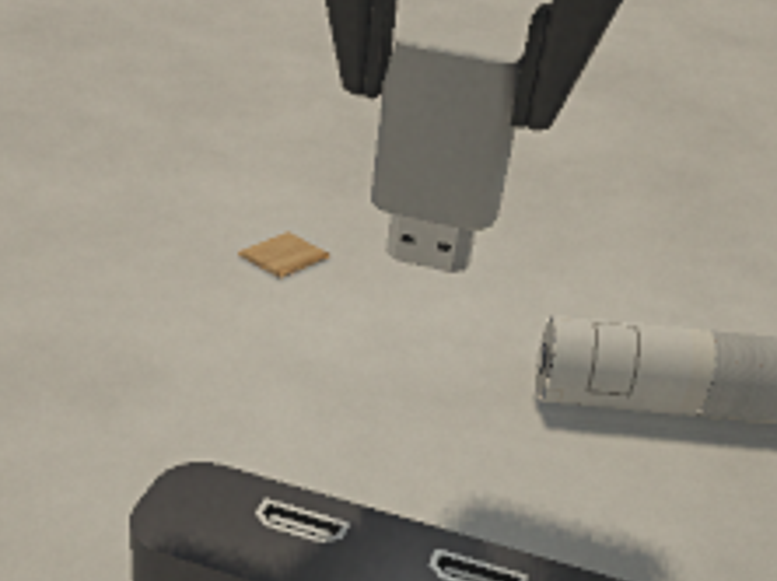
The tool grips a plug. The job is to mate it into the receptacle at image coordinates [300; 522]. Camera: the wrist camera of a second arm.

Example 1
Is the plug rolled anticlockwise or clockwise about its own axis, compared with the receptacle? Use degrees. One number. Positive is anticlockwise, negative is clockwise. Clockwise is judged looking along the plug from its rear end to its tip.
0

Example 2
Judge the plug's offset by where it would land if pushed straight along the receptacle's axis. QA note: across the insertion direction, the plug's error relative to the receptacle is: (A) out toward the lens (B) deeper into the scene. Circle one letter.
B

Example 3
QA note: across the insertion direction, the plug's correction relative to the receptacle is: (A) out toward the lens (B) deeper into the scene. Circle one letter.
A

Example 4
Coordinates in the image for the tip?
(425, 261)

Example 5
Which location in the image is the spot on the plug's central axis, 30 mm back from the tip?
(454, 74)

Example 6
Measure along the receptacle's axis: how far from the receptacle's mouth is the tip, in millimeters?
39 mm

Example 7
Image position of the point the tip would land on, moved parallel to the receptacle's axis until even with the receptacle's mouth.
(396, 449)

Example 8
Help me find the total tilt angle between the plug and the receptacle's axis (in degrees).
0°
